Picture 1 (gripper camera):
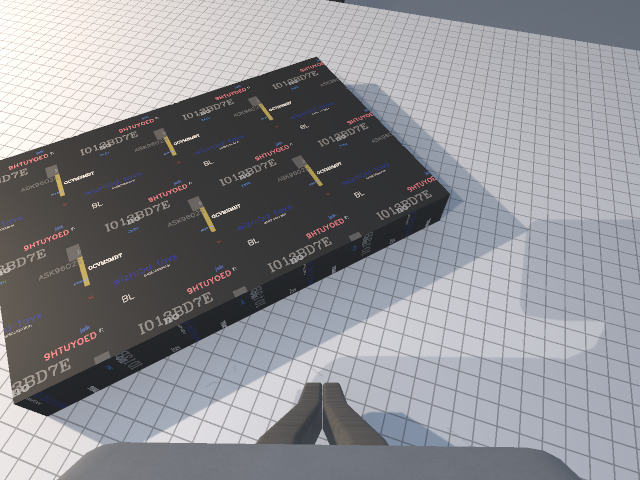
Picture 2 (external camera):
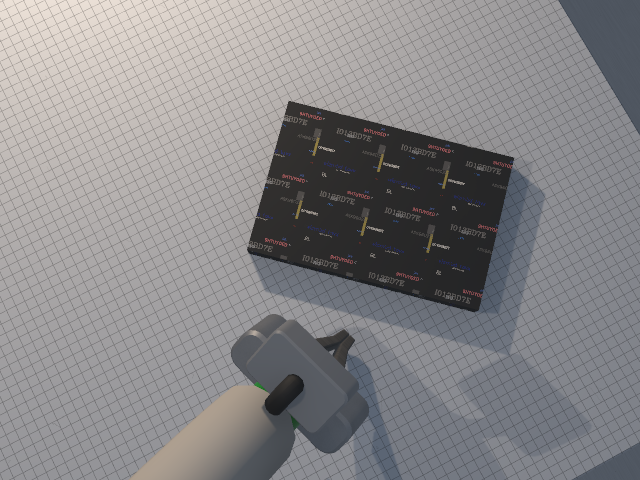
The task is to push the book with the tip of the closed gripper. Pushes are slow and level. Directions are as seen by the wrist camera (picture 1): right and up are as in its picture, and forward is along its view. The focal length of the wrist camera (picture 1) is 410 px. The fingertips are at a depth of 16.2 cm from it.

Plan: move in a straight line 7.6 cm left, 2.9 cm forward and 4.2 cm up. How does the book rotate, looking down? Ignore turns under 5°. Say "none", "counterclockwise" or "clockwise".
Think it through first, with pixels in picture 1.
The push goes from (322, 396) to (158, 281).
In picture 1, it goes mostly left.
The center of mass is at (214, 193).
The push's line passes below the center of mass.
Pushing left, below the center of mass, turns it clockwise.
Answer: clockwise
